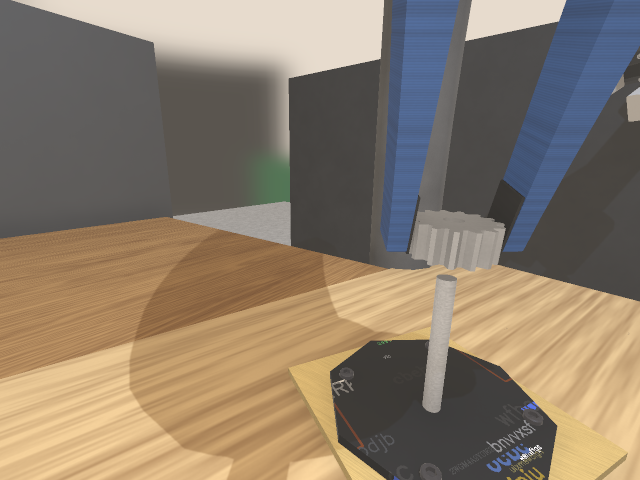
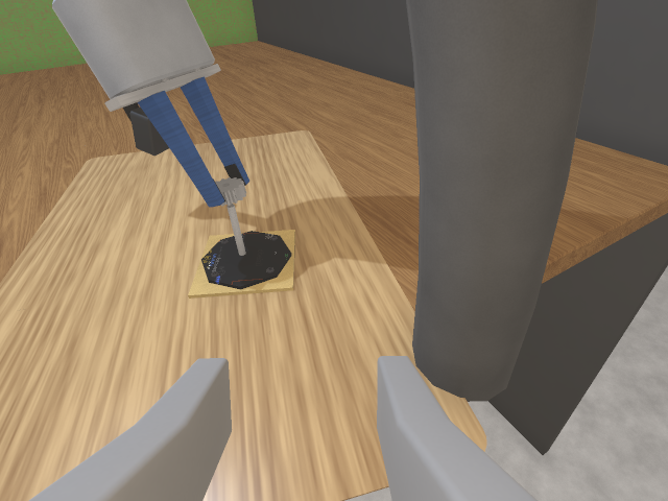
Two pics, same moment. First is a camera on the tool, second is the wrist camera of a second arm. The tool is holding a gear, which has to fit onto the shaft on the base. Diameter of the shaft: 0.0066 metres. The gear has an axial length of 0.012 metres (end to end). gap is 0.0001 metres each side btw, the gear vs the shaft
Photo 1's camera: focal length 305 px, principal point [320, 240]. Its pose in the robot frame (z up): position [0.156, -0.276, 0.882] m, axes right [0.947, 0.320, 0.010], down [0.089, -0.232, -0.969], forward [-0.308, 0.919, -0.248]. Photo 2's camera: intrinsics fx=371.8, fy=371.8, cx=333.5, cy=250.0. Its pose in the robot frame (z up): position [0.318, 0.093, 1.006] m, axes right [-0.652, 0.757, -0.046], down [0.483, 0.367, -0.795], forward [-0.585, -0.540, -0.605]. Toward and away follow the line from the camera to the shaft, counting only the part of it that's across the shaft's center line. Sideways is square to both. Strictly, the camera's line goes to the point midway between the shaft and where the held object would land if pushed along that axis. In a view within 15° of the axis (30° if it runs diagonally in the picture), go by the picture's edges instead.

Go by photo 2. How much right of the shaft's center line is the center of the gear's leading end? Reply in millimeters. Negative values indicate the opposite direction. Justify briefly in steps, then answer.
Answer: Lower end at [229, 197], shaft at [230, 205]
Gap along the axis ≈ 8.5 mm
Pushed straight on, it lands at [231, 205]
Its miss has a component of 0.9 px right
Scale that way ≈ 1.17 px/mm
Offset = 0.9 / 1.17 = 0.8 mm
Answer: 0.8
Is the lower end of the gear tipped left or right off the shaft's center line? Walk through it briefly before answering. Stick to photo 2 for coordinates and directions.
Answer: Lower end at [229, 197]
10 mm back along its center line: [226, 186]
If it were straight, that would be at [227, 186]
The difference has a component of 0.7 px left
At about 1.21 px/mm, that's 0.7 / 1.21 = 0.6 mm
Its top leans asin(0.6 / 10) = 3° that way, so its lower end points right
Answer: Right
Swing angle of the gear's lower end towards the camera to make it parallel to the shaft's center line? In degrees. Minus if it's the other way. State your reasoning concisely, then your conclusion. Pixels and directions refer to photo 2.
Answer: Lower end at [229, 197]
10 mm back along its center line: [226, 186]
If it were straight, that would be at [227, 186]
The difference has a component of 0.2 px away from the camera
At about 0.52 px/mm, that's 0.2 / 0.52 = 0.4 mm
Its top leans asin(0.4 / 10) = 2° that way, so its lower end points towards the camera
Answer: -2
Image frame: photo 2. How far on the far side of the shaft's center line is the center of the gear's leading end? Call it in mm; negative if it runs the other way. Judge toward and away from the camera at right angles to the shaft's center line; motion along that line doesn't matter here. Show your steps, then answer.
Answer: Photo 2: lower end at [229, 197], shaft at [230, 205]
Photo 1: lower end at [448, 253], shaft at [446, 277]
Let g be the gap along the axis, d the offset away from photo 2's camera, and s the offset to the right in photo 2
s ≈ 0.8 mm
In photo 2 it looks 7.1 mm out along the axis: 0.88 g + 0.47 d = 7.1
In photo 1 it looks 8.4 mm out along the axis: 0.94 g - 0.3 d + 0.14 s = 8.4
Solving: g = 8.5 mm, d = -0.9 mm
Answer: -0.9
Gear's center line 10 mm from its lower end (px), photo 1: [453, 225]
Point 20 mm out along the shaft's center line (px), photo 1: [453, 220]
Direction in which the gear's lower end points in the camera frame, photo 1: [-0.02, 0.95, 0.32]
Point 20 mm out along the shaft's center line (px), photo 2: [225, 185]
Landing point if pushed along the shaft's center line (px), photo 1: [445, 276]
